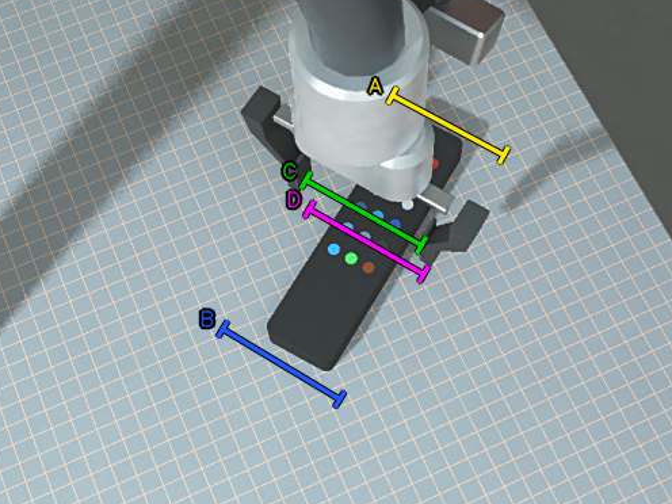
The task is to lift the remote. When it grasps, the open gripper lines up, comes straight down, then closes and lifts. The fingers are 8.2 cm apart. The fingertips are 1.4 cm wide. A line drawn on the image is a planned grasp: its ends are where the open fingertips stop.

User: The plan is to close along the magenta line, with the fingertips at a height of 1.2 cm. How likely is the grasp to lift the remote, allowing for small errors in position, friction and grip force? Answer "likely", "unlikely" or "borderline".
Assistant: likely
